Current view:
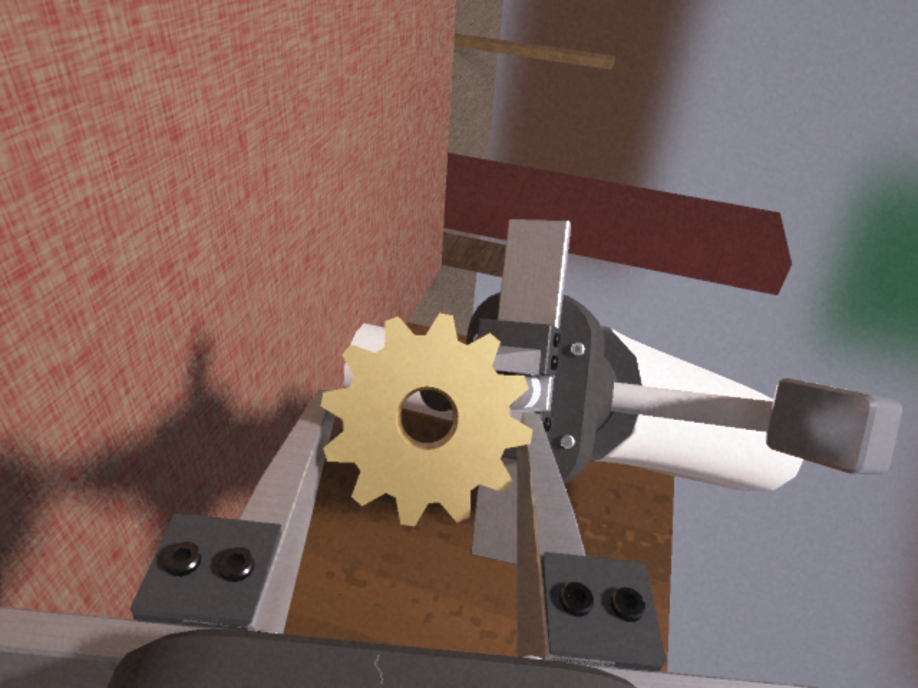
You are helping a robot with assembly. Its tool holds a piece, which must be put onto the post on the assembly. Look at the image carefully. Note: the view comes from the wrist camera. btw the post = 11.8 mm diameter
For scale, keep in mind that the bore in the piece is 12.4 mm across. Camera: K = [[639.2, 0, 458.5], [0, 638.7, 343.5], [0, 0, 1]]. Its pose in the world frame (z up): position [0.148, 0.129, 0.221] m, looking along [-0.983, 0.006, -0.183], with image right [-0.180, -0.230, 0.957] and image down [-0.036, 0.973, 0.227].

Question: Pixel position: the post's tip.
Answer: (441, 387)
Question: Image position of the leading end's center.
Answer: (427, 416)
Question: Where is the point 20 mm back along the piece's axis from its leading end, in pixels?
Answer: (427, 417)
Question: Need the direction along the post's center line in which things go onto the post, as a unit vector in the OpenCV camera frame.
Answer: [0.33, 0.07, 0.94]
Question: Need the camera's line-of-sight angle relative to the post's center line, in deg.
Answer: 21 degrees
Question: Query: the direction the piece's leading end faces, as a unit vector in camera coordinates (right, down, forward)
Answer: [-0.05, 0.10, 0.99]
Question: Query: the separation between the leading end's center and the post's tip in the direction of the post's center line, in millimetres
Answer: 9.1 mm
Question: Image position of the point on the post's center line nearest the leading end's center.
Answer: (427, 387)
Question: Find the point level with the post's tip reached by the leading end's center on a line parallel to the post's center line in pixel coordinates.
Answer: (441, 415)
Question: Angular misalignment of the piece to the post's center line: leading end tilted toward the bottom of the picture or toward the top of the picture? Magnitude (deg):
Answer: 0 degrees
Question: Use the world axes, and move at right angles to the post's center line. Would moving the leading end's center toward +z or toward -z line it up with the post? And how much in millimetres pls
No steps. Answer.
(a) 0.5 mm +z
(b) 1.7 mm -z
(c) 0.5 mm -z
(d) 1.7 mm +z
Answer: b
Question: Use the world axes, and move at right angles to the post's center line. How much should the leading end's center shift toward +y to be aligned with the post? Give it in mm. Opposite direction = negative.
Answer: -6.6
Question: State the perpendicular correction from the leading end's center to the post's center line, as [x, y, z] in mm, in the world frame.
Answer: [-0.3, -6.6, -1.7]
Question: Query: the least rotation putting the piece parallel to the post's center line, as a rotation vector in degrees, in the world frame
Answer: [1, 21, 7]
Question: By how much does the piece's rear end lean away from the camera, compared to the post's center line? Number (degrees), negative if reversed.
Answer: -22
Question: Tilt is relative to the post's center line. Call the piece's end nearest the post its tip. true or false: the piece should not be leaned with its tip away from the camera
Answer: true
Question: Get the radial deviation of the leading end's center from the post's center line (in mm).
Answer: 6.8 mm
